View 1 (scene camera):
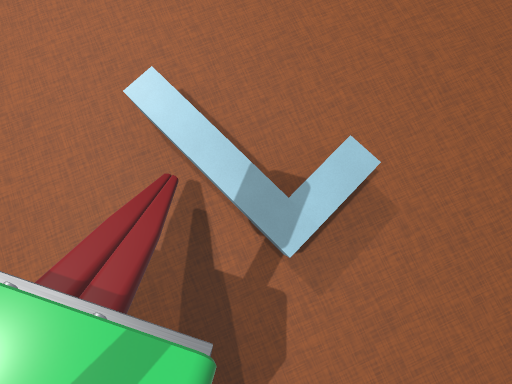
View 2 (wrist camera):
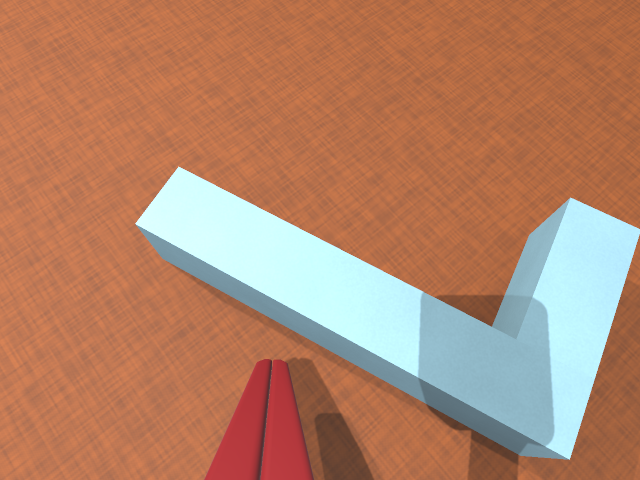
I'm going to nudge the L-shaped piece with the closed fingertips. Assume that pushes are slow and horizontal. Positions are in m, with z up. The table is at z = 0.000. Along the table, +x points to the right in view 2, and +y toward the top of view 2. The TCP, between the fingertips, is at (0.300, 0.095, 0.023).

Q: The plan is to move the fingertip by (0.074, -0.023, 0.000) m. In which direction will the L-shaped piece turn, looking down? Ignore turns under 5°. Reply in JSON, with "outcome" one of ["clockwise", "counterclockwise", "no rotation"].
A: {"outcome": "no rotation"}
